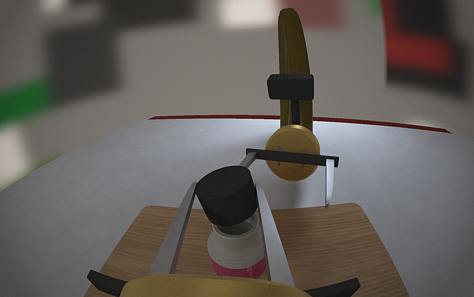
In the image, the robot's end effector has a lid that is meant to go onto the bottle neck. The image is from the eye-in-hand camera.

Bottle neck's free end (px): [235, 221]
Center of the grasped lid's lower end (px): [232, 207]
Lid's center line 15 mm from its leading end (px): [227, 193]
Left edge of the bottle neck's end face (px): [212, 223]
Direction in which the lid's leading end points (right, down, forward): [0.28, 0.90, 0.33]
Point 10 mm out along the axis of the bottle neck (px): [234, 212]
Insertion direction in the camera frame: [0.07, 0.93, 0.36]
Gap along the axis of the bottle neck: 12 mm
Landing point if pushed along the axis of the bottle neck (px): [233, 217]
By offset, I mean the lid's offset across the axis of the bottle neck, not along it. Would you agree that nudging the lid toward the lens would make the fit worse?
No
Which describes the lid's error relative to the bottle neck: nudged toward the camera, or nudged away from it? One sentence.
It's nudged away from the camera.
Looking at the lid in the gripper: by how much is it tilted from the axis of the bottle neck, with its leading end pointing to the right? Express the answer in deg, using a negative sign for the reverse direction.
+12
